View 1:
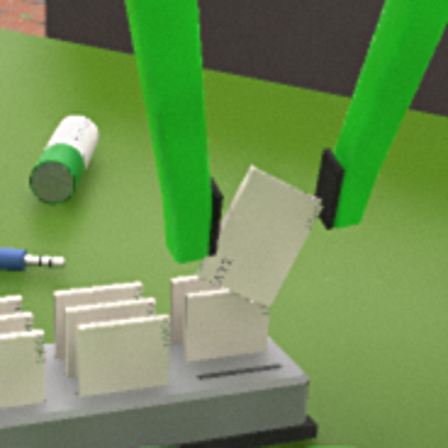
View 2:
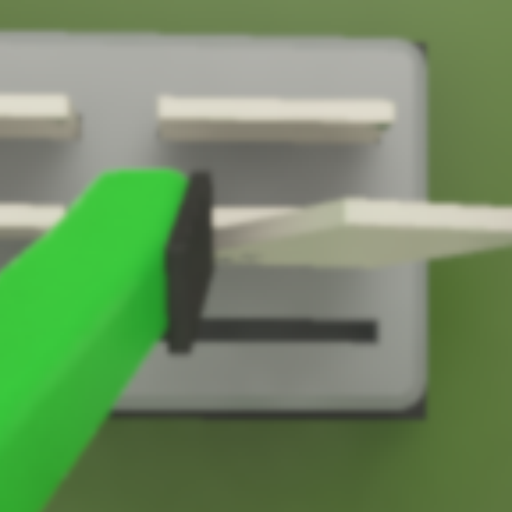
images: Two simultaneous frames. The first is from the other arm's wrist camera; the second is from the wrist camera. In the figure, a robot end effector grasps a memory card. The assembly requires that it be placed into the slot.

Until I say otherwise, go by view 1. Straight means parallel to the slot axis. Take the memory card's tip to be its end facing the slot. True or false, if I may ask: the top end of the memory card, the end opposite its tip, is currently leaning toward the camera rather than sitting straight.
False
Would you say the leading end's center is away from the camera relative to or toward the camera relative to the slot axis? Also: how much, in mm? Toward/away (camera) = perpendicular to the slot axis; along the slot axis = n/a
away, 6.7 mm
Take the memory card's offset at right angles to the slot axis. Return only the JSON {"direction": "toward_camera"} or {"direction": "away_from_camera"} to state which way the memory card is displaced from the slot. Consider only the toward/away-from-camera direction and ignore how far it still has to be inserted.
{"direction": "away_from_camera"}
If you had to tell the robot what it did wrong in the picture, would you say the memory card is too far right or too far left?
I'd say it's too far left.
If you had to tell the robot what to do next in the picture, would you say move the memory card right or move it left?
I'd say move it right.
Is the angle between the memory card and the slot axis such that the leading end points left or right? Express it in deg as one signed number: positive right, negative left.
-24
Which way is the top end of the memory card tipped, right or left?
It's tipped right.
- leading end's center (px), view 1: (232, 292)
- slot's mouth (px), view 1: (240, 371)
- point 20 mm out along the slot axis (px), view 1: (244, 303)
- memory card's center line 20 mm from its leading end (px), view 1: (267, 225)
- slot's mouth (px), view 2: (266, 330)
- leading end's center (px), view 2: (272, 254)
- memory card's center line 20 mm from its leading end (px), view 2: (385, 232)
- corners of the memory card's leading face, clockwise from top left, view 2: (164, 239), (372, 247), (373, 267), (165, 260)
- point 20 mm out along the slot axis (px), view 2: (274, 330)
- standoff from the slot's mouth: 20.3 mm
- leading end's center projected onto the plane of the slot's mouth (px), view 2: (265, 261)
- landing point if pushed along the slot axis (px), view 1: (229, 360)
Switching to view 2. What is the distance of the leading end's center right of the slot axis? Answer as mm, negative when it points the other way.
-0.3
